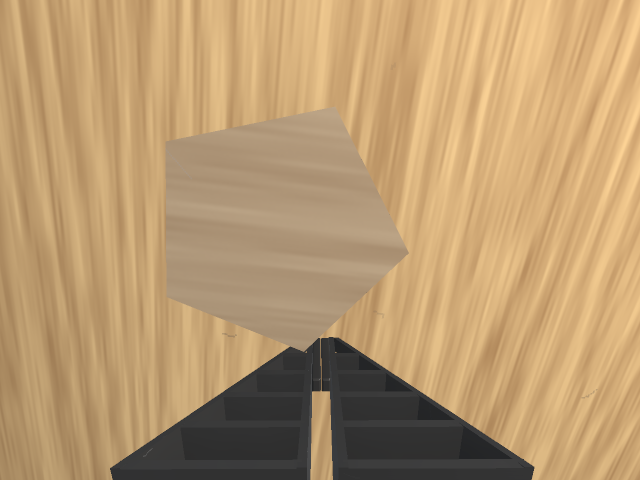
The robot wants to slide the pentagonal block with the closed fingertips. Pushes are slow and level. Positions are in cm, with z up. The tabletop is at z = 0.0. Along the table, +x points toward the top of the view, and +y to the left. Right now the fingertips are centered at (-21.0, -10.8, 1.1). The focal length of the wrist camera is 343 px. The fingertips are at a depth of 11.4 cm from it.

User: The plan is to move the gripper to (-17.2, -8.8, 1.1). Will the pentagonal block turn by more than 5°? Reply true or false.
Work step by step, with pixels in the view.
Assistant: The push goes from (320, 342) to (252, 232).
In the view, it goes mostly up.
The center of mass is at (286, 213). Projected to the push's height, it's at (290, 204).
The push's line passes left of the center of mass.
Pushing up, left of the center of mass, turns it clockwise.
Answer: true
